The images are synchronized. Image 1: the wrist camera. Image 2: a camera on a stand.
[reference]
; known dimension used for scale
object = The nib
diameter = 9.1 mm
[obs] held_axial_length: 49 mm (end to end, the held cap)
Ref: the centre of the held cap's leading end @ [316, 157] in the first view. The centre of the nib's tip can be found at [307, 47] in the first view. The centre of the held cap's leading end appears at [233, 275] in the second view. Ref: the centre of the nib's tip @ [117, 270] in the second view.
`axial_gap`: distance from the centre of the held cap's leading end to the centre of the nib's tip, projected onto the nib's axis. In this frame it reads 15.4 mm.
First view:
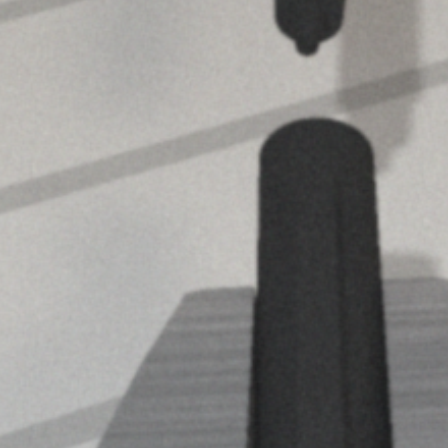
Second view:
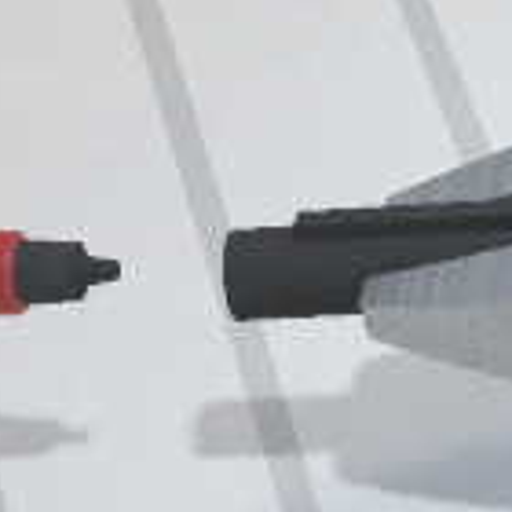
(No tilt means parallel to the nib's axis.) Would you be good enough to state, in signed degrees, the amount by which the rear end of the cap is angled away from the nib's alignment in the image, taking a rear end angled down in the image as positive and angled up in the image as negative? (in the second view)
-2°
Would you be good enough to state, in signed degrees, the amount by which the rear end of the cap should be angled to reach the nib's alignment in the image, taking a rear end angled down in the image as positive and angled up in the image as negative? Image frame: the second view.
+2°
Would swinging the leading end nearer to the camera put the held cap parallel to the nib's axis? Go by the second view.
no
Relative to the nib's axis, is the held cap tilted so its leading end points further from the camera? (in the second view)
no
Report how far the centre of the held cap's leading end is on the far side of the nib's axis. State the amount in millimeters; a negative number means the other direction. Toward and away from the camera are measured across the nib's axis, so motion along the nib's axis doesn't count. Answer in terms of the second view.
2.6
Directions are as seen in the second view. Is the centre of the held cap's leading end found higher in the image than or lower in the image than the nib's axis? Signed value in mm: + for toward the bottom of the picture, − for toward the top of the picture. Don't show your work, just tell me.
1.1
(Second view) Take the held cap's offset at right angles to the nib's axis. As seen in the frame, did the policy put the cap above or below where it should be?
Below
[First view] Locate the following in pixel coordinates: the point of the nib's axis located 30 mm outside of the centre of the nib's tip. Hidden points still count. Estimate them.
[294, 244]
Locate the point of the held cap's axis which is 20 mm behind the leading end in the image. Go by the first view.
[319, 301]
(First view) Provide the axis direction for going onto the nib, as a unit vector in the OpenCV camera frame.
[0.02, -0.76, 0.64]
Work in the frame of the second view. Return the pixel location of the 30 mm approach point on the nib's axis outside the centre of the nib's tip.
[332, 264]
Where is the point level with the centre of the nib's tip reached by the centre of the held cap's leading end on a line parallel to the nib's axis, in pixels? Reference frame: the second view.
[123, 278]
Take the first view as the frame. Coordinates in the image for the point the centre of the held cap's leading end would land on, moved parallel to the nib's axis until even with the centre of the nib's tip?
[321, 63]
